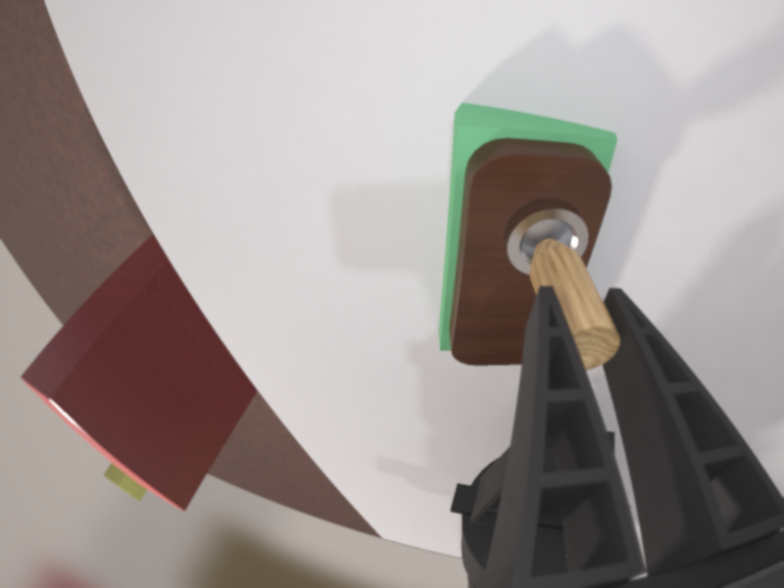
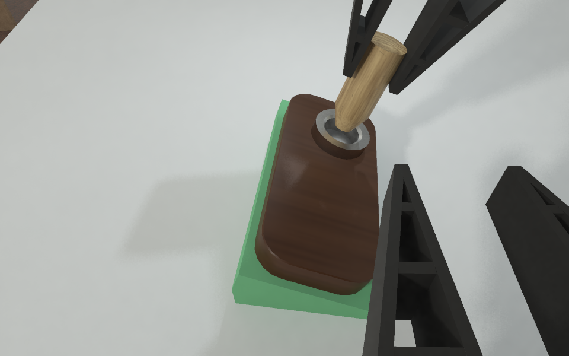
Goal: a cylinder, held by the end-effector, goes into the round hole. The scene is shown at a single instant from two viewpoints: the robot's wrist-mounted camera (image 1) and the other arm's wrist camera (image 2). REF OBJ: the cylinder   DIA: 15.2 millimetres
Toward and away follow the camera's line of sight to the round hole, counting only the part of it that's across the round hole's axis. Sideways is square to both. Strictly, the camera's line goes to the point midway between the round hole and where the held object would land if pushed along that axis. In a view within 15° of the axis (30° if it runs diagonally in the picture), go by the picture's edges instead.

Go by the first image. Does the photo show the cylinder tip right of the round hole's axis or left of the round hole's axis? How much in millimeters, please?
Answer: 0.9 mm left
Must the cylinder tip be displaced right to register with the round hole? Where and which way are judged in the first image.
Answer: yes
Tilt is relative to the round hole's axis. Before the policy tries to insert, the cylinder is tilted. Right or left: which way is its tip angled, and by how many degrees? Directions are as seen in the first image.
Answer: Left, 2 degrees
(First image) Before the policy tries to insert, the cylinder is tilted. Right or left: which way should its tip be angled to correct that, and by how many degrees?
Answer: Right, 2 degrees
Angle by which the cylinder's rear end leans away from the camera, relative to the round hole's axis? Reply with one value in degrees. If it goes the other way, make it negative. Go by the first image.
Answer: -3
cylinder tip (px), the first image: [547, 250]
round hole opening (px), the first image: [548, 244]
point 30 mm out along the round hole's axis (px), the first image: [577, 320]
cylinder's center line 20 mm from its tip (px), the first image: [567, 295]
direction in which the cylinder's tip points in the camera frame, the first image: [0.01, -0.67, 0.75]
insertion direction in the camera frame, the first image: [0.01, -0.71, 0.70]
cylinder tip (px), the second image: [343, 125]
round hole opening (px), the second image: [343, 128]
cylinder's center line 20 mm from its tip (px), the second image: [364, 86]
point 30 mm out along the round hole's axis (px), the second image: [375, 70]
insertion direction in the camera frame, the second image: [-0.29, 0.62, 0.72]
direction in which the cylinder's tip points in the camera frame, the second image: [-0.30, 0.67, 0.68]
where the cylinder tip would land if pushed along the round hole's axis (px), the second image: [341, 129]
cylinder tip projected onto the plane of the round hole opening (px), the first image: [546, 245]
